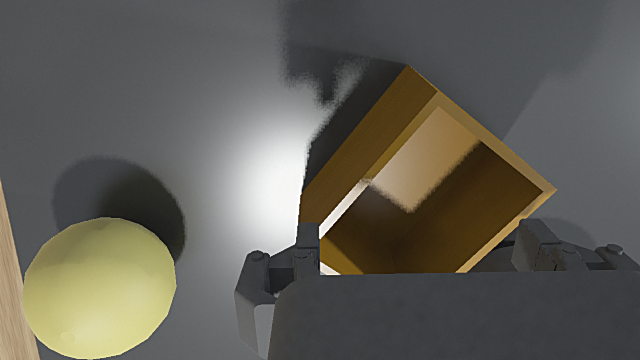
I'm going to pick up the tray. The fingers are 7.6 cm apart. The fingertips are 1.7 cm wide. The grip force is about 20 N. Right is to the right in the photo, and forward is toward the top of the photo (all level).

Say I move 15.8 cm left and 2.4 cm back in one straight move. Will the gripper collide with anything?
No

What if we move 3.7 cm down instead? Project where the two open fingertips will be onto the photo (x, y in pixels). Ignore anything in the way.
(319, 200) and (481, 197)

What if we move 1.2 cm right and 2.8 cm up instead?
(357, 291) and (588, 287)

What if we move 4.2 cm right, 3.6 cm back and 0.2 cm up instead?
(419, 317) and (600, 314)

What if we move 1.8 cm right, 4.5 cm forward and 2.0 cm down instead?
(365, 117) and (561, 113)

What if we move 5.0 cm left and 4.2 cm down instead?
(214, 195) and (372, 192)

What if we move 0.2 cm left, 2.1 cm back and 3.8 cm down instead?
(314, 237) and (468, 234)
